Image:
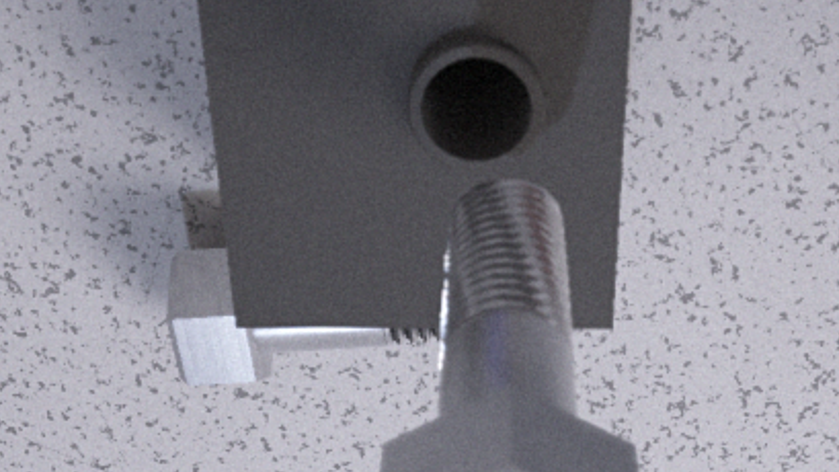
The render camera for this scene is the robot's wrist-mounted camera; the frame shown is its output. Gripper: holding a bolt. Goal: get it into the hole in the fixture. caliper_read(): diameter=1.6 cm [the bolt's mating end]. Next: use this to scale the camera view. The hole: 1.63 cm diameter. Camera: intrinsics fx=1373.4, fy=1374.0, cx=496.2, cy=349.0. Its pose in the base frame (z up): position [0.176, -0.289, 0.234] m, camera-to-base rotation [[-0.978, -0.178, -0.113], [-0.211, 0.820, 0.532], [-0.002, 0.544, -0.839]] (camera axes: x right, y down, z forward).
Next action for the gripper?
Shift the bolt 4.4 mm to the left and 9.3 mm nearer to the camera. Then guide it straight in.
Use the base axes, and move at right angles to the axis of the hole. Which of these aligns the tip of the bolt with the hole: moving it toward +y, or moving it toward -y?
-y
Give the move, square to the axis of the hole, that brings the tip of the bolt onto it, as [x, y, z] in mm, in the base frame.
[6.1, -8.3, 0.0]
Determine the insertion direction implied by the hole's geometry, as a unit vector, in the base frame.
[0.00, 0.00, -1.00]
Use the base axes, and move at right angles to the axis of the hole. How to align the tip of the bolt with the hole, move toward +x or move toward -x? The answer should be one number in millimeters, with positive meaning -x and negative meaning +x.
-6.1
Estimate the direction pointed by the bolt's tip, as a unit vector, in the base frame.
[0.00, 0.00, -1.00]
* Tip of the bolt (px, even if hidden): (505, 225)
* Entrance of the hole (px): (476, 110)
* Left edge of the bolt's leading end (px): (453, 224)
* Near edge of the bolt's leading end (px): (506, 178)
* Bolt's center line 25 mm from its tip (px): (506, 320)
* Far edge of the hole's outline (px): (476, 161)
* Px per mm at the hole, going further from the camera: 6.4
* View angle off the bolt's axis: 28°
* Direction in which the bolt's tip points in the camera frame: [0.00, -0.54, 0.84]
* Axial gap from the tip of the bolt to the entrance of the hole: 18.0 mm
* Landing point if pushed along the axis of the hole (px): (505, 169)
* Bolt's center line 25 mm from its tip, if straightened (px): (506, 320)
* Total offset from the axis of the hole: 10.3 mm
